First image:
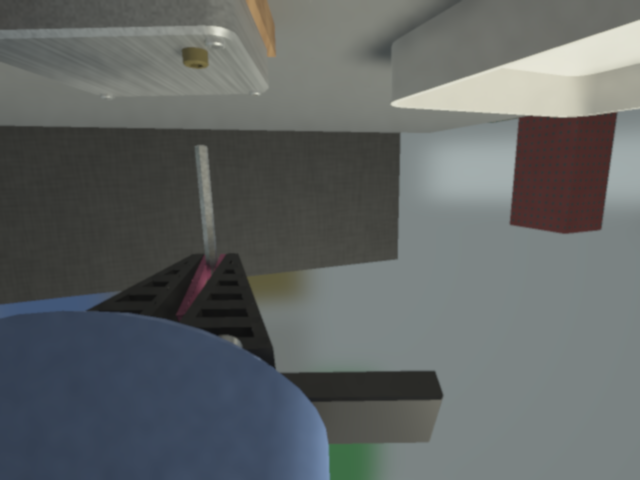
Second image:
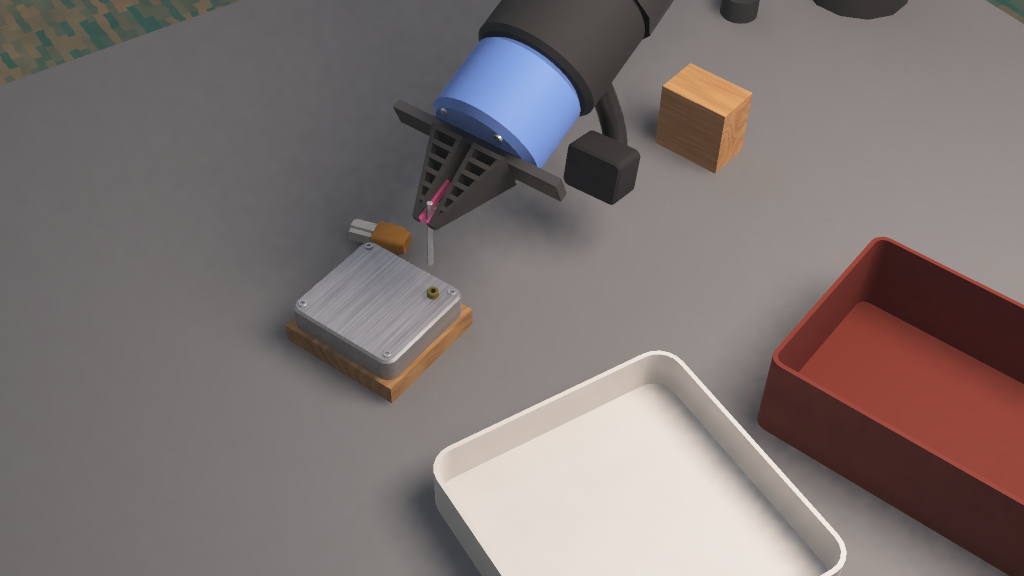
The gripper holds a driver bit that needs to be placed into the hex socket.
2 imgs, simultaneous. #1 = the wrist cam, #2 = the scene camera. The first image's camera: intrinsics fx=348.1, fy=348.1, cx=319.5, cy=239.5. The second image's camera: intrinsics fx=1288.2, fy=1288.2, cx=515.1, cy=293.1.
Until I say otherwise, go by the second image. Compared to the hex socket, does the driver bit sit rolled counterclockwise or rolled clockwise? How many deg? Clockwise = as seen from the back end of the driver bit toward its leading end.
Unclear from this view: probably between 26° clockwise and 7° counterclockwise. A closer look or another angle would help.
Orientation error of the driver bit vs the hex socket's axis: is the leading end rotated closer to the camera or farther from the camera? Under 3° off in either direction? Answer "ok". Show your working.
Leading end at [430, 263]
30 mm back along its center line: [429, 222]
If it were straight, that would be at [428, 223]
The difference has a component of 0.1 px farther from the camera
At about 1.36 px/mm, that's 0.1 / 1.36 = 0.1 mm
Its back end leans asin(0.1 / 30) = 0° that way
Answer: ok
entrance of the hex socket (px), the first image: [196, 65]
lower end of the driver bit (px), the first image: [200, 145]
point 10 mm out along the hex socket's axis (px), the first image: [199, 105]
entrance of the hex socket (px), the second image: [432, 290]
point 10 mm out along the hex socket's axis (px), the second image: [432, 277]
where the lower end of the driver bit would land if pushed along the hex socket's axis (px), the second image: [431, 290]
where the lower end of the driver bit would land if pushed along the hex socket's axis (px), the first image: [194, 66]
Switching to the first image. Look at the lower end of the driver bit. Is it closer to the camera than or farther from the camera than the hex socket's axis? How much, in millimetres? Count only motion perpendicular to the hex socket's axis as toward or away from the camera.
0.4 mm farther
